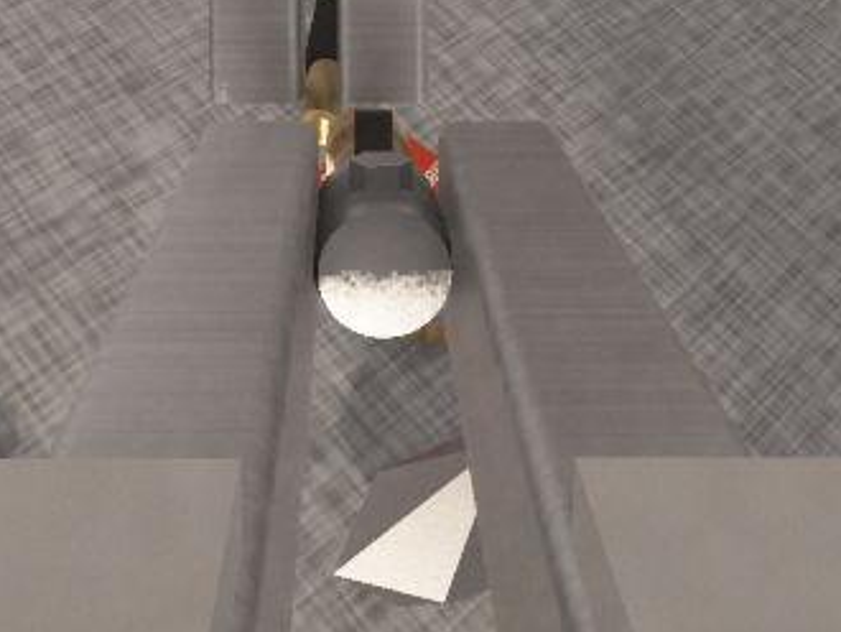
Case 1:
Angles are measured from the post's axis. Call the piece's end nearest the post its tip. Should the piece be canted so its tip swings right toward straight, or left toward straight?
Right
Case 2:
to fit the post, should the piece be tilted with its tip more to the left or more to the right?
right
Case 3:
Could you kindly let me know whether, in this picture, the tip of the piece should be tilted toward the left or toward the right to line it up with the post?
The tip should be tilted toward the right.
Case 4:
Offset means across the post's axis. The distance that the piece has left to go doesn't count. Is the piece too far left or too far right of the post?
right
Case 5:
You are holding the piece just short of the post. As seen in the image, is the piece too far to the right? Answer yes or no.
Yes
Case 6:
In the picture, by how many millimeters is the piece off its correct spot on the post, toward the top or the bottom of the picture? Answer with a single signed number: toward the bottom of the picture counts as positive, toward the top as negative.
+0.9 mm
